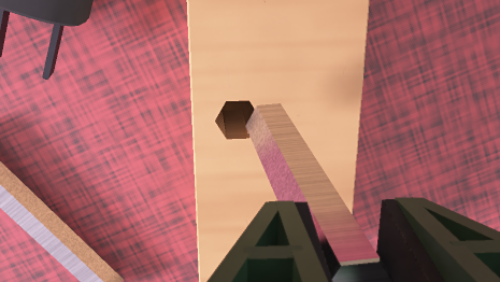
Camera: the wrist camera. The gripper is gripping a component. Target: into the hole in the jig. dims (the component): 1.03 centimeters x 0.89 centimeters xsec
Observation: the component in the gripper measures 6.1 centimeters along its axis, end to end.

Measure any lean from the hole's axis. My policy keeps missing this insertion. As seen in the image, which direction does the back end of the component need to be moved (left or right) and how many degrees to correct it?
Left, 3 degrees
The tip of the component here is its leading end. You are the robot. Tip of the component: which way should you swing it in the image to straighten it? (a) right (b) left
a
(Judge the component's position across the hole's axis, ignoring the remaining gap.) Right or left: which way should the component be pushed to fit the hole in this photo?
It should be pushed to the left.
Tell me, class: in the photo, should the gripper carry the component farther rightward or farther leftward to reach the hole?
It should carry it farther leftward.
